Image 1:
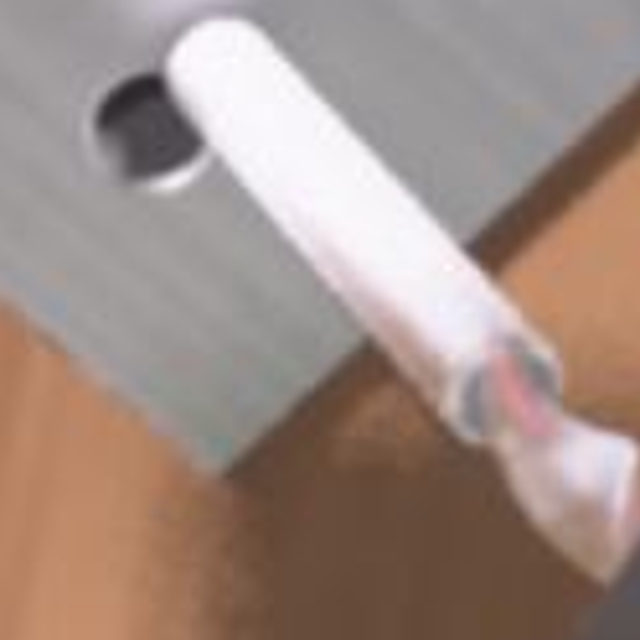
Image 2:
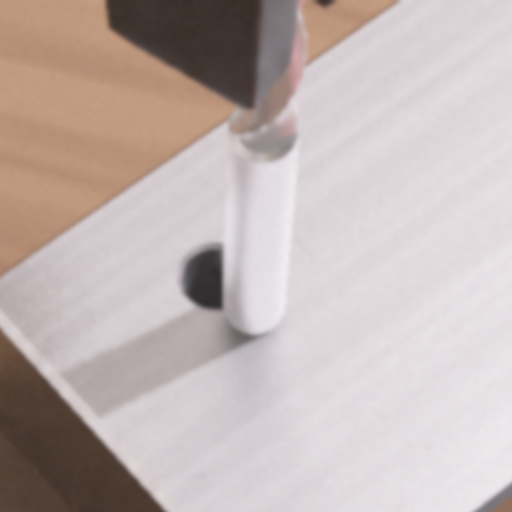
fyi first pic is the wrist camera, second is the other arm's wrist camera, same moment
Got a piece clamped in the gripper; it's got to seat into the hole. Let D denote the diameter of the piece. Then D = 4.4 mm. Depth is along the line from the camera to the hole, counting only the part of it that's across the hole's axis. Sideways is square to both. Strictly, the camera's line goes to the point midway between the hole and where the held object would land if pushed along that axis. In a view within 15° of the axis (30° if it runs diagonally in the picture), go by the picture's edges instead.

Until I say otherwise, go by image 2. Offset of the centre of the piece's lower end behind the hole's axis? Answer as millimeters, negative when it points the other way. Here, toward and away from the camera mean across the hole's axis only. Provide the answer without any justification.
-2.7
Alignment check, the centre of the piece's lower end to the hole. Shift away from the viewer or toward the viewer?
away
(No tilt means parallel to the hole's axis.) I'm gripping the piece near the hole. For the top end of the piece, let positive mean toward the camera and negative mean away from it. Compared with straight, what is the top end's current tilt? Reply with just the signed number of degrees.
10
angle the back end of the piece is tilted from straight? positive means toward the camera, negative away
+10°
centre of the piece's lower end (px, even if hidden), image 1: x=215, y=65
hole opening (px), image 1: x=152, y=129
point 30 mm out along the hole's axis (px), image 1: x=280, y=477
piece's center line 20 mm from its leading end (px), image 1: x=391, y=264
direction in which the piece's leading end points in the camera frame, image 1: [-0.17, -0.40, 0.90]
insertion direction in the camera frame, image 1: [0.00, -0.43, 0.90]
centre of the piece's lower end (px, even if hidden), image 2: x=253, y=307
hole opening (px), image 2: x=216, y=276
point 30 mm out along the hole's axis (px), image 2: x=220, y=28
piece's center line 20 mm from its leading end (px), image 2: x=259, y=198
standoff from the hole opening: 0.4 mm
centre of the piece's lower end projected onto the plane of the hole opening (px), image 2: x=253, y=310
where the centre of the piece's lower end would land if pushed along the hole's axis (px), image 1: x=213, y=60
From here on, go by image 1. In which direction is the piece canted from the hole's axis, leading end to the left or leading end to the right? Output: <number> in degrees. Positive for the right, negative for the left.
-9
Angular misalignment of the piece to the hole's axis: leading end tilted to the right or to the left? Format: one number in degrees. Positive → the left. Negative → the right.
9
